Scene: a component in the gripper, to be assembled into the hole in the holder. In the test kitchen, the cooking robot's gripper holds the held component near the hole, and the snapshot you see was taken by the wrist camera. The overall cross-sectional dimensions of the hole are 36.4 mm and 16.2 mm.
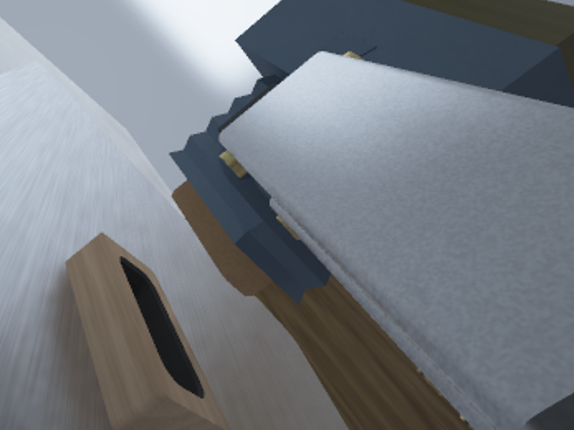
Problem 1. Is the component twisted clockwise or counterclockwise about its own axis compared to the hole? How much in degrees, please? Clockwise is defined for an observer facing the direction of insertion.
2° clockwise
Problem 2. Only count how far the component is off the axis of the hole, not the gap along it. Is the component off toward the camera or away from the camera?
toward the camera
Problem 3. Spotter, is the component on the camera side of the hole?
Yes
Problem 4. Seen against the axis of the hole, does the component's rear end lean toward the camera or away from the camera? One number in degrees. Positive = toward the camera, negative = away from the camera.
0
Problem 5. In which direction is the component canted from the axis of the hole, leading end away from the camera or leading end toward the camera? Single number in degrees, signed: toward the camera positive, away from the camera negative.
0
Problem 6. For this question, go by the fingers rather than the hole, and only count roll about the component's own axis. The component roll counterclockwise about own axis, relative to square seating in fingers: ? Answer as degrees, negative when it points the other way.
14
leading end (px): (205, 241)
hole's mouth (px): (158, 319)
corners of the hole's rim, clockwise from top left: (118, 254), (149, 278), (206, 398), (169, 376)
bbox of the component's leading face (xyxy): [169, 193, 248, 299]
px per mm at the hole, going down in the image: 4.3
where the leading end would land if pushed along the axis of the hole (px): (135, 294)
